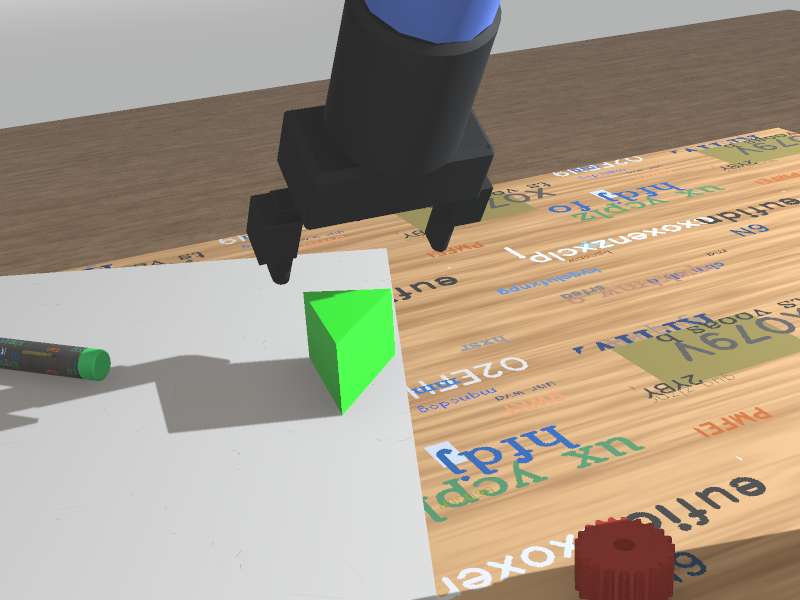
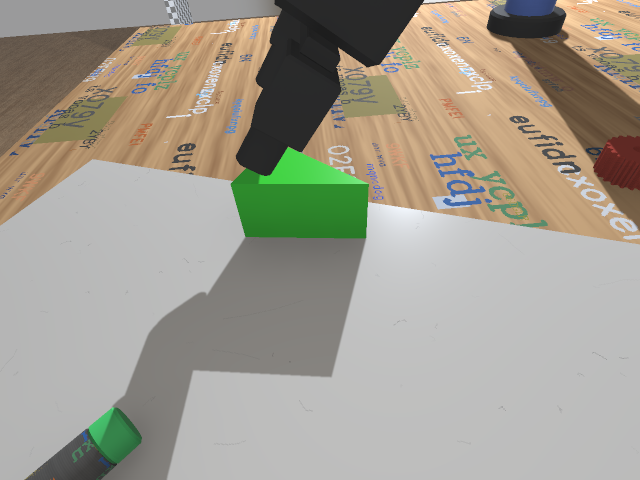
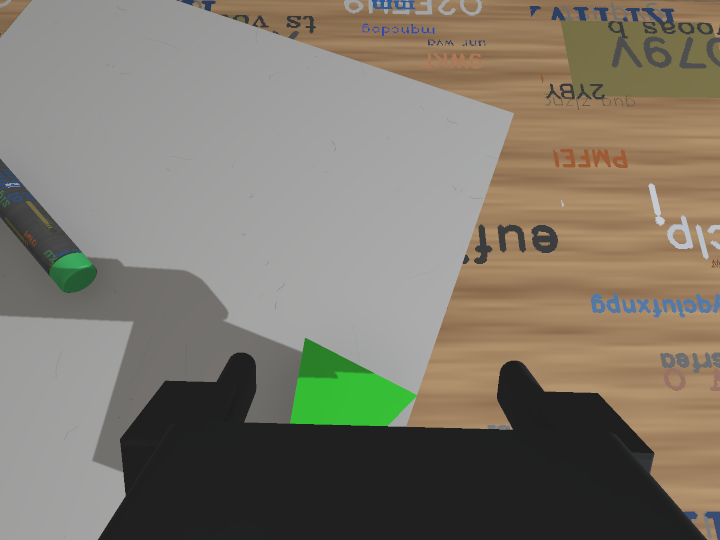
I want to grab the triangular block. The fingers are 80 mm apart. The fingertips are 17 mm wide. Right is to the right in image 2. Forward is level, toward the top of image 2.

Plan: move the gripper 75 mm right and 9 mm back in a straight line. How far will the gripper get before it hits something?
All the way
